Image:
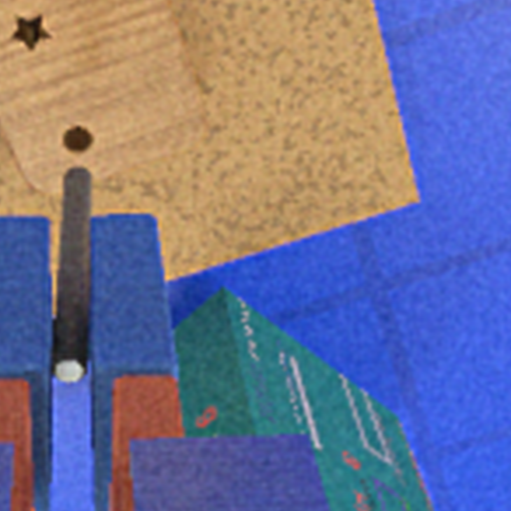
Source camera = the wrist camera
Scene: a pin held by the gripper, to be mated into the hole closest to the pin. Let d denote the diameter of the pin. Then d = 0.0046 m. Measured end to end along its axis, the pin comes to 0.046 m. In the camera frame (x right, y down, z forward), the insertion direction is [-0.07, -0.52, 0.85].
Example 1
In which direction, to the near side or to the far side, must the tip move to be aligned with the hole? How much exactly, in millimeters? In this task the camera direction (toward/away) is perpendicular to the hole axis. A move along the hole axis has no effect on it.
2.0 mm to the far side

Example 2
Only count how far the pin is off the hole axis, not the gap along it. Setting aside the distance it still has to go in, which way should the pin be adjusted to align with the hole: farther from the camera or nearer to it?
Farther

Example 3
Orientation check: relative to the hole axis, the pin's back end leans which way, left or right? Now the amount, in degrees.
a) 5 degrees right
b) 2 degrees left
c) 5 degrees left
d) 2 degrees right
b

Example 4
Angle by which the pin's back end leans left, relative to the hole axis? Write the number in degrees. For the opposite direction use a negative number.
2

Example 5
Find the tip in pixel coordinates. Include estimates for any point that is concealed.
(78, 176)

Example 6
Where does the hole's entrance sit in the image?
(77, 140)

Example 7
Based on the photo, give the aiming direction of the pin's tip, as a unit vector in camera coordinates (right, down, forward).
[-0.03, -0.52, 0.85]

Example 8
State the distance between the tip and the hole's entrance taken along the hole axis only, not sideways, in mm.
15.3

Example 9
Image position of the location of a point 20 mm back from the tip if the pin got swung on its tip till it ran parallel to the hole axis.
(79, 249)

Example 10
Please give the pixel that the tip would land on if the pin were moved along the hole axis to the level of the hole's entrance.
(77, 130)
